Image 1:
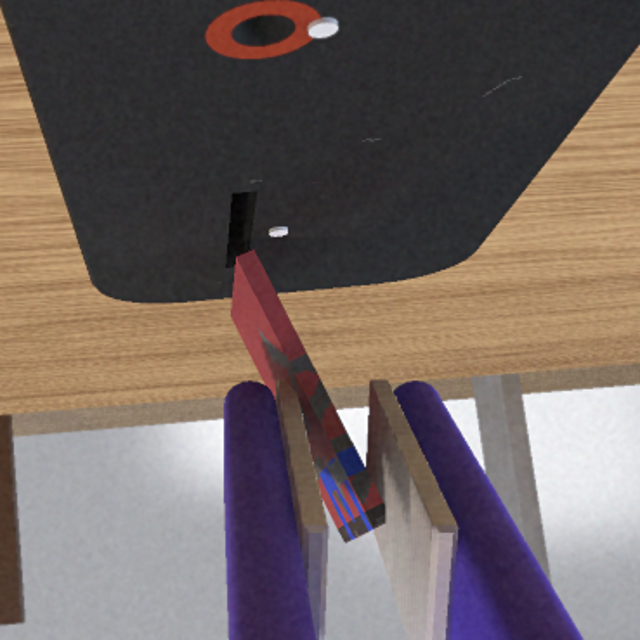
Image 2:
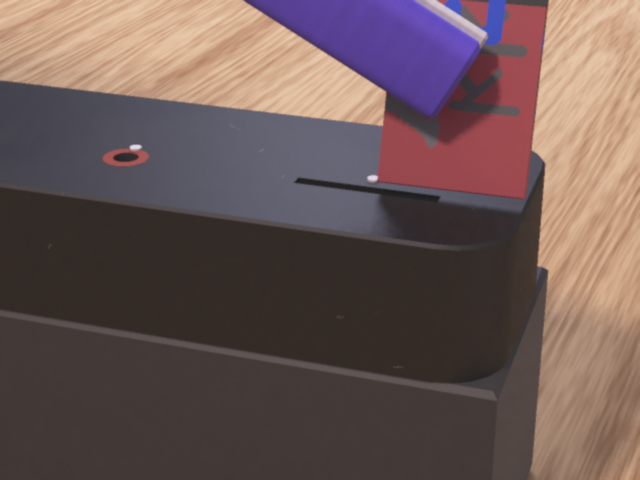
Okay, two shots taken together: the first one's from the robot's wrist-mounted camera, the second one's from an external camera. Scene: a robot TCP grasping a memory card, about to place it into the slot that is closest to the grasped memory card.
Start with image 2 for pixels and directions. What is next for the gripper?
Tilt the memory card's tail end 4° left and 20° closer to the camera, pivoting on its leading end. Shift the memory card 13.6 mm left and 3.0 mm farther from the camera. Then slide it straight in.
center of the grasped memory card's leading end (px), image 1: (240, 284)
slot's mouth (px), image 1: (240, 233)
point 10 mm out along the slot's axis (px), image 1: (250, 325)
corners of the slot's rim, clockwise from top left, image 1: (231, 193), (257, 190), (246, 266), (225, 268)
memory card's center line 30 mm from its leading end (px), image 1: (358, 516)
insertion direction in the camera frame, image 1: [-0.10, -0.98, 0.19]
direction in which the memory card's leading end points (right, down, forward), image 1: [-0.43, -0.88, 0.18]
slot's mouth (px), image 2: (366, 189)
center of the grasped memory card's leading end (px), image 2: (450, 190)
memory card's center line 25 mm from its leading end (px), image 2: (467, 33)
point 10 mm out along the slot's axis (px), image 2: (367, 132)
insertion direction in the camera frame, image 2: [0.00, 0.90, 0.43]
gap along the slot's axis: 1.6 mm
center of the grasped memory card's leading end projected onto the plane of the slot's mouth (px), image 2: (450, 199)
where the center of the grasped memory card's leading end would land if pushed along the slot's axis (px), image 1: (238, 271)
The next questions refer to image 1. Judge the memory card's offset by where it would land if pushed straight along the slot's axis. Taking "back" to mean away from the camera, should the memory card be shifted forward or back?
forward
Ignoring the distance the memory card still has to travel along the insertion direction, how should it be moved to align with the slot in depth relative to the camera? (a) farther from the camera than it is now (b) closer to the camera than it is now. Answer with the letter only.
b
